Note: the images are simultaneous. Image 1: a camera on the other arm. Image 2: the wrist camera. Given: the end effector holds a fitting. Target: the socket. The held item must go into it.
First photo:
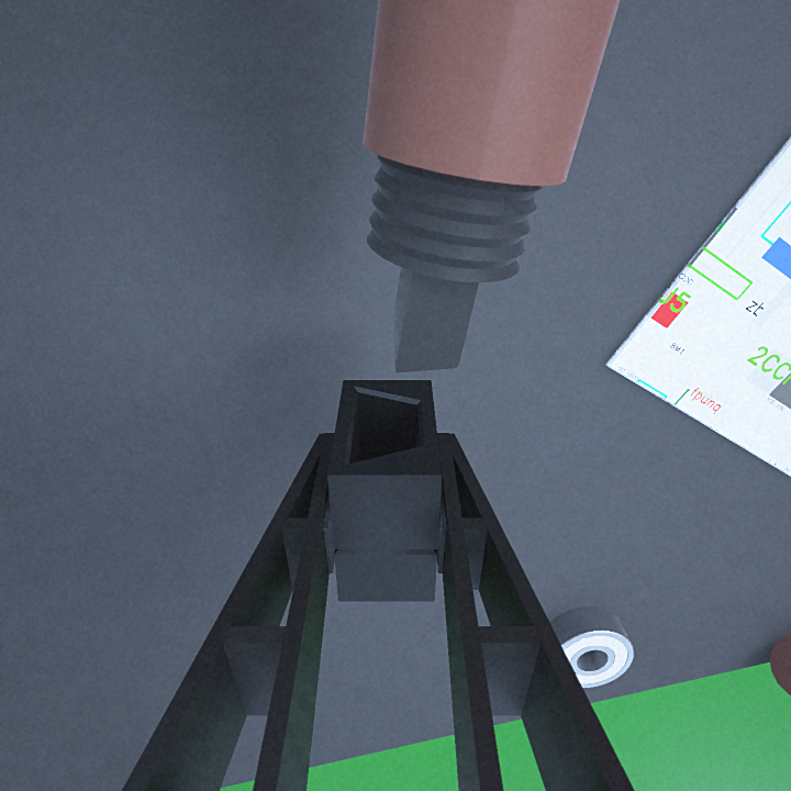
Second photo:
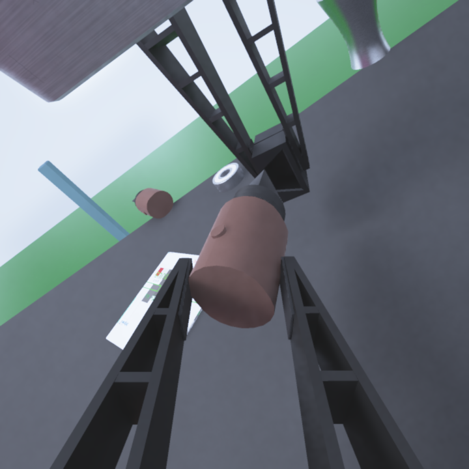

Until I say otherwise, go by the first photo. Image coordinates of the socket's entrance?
[386, 421]

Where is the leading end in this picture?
[423, 346]

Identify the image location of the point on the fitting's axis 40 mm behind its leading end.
[480, 62]

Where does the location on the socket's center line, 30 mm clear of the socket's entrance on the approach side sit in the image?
[384, 266]

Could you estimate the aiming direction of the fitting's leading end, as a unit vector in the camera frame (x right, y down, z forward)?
[-0.15, 0.84, 0.53]

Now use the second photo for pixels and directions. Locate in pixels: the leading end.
[265, 189]

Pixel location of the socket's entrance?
[281, 175]

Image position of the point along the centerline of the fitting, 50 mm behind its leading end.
[241, 263]

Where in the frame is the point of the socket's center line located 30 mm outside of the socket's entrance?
[282, 206]

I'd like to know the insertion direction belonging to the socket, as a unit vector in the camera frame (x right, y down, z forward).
[0.11, -0.60, 0.79]

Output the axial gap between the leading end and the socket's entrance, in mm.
18 mm

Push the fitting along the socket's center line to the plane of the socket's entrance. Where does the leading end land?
[266, 172]

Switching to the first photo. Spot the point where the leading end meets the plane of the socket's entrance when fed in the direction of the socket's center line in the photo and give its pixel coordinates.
[421, 436]

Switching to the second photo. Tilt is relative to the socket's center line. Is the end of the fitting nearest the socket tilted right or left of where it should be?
right

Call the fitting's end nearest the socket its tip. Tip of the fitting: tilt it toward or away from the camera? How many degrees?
Away, 3°

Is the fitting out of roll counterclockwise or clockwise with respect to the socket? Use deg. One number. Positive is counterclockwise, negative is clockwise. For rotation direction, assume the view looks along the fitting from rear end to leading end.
1
